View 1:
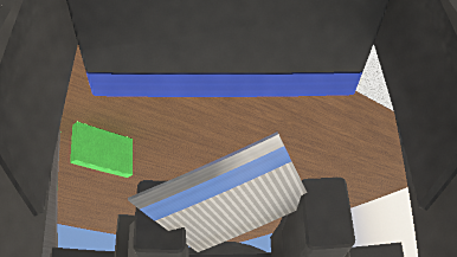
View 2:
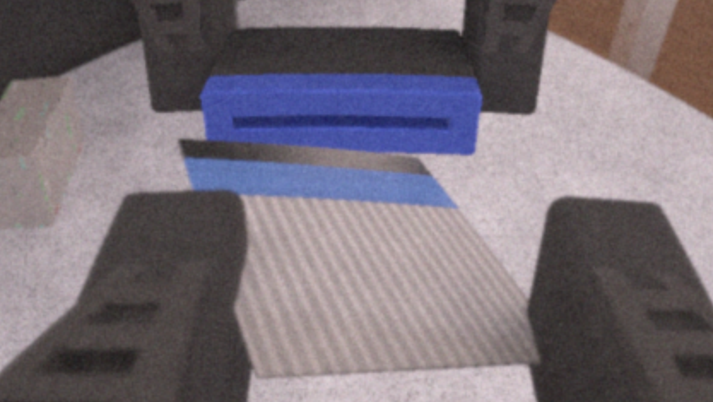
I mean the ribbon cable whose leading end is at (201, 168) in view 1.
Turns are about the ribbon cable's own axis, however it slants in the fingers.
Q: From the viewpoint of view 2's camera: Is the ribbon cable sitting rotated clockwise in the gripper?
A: yes
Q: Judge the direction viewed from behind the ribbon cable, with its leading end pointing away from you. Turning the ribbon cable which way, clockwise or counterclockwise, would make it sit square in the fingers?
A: counterclockwise
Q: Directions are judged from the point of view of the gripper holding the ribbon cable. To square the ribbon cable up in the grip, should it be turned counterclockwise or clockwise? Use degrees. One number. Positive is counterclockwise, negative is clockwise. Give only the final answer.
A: +17
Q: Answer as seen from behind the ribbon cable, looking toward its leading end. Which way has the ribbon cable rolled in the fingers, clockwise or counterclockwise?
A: clockwise
